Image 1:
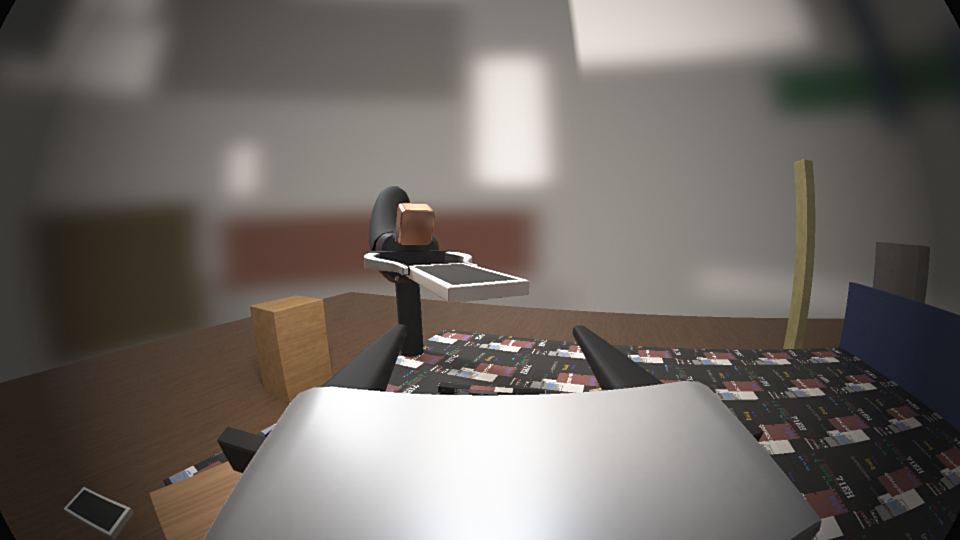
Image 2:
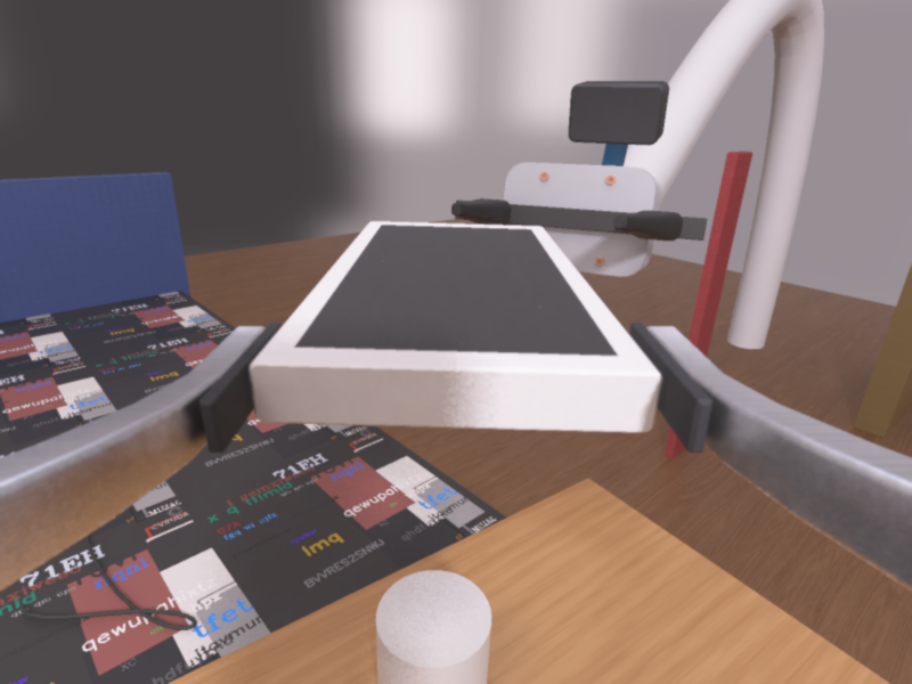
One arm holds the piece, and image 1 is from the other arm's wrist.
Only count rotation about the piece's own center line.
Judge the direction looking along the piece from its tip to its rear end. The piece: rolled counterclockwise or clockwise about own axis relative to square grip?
Counterclockwise
